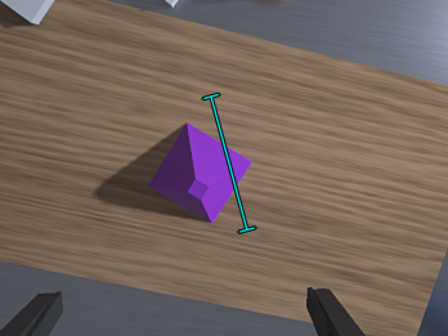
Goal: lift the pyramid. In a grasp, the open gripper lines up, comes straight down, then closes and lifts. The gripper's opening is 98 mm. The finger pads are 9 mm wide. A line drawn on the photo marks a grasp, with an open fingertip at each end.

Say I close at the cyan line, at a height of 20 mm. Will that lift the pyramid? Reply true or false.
false
